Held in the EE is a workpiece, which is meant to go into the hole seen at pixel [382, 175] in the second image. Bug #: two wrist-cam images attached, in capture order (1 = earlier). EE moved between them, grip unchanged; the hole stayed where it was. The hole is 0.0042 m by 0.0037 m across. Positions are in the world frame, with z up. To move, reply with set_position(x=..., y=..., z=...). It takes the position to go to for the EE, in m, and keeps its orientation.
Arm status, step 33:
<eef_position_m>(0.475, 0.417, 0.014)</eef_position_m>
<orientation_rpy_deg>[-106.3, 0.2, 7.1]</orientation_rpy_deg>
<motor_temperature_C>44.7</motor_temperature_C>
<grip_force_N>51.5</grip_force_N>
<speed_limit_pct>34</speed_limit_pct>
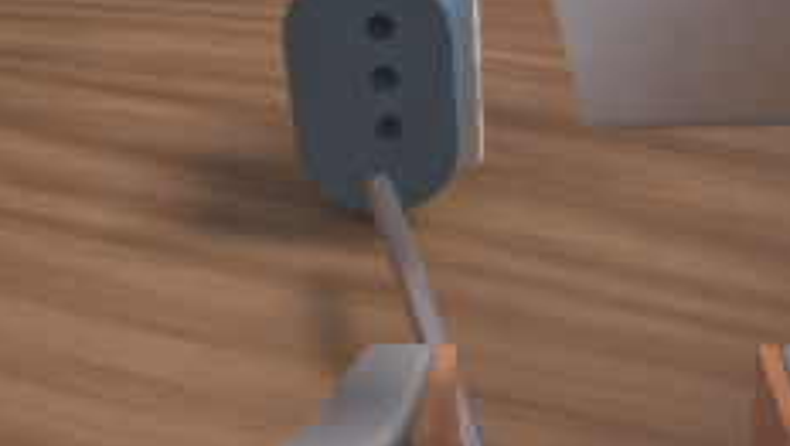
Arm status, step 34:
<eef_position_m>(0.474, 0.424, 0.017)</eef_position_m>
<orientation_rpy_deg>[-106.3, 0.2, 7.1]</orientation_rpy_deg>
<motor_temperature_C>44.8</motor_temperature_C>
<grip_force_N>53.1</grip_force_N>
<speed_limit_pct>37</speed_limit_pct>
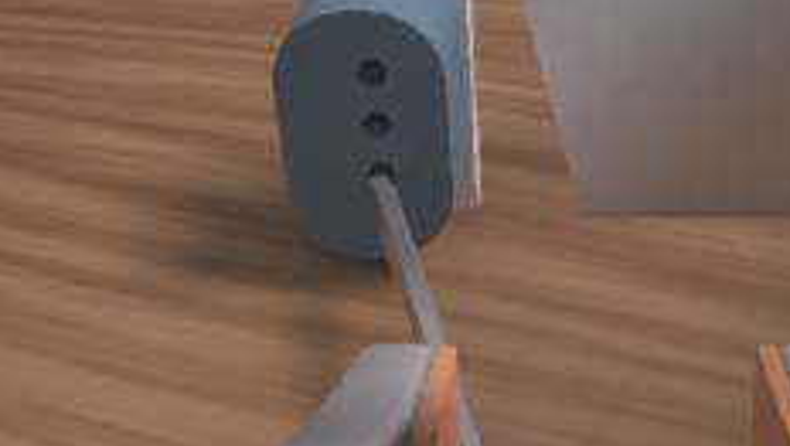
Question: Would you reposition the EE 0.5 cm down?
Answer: set_position(x=0.474, y=0.424, z=0.012)

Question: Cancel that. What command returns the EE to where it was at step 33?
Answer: set_position(x=0.475, y=0.417, z=0.014)
